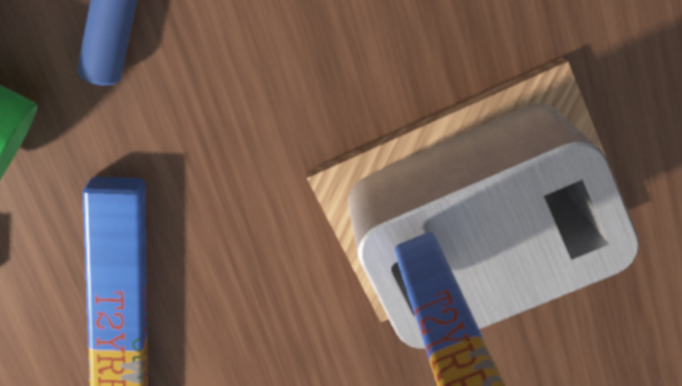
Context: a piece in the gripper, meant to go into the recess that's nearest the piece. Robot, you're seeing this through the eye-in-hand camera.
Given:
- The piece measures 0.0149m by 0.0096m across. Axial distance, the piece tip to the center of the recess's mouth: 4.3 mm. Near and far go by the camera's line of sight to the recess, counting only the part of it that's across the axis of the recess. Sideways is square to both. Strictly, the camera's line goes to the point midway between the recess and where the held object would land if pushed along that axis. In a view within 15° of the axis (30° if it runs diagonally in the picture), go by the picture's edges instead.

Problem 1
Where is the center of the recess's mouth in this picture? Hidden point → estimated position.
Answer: [423, 284]
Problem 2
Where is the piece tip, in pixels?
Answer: [424, 266]
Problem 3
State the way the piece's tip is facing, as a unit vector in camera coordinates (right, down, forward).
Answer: [0.04, -0.19, 0.98]
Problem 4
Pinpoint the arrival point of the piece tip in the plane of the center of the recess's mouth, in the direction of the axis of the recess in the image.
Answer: [421, 256]
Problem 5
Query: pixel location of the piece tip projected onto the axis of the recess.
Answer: [426, 294]
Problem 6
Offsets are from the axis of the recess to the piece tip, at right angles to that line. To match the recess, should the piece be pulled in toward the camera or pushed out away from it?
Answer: Pushed out
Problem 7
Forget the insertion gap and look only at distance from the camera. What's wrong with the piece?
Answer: Too close to the camera.
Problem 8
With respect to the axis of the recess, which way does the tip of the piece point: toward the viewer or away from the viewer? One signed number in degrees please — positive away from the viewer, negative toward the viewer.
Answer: 5
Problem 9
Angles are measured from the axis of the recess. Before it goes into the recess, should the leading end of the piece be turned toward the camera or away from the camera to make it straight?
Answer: toward
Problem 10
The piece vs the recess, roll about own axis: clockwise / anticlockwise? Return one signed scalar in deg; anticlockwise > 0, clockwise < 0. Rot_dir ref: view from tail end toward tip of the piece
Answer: -1
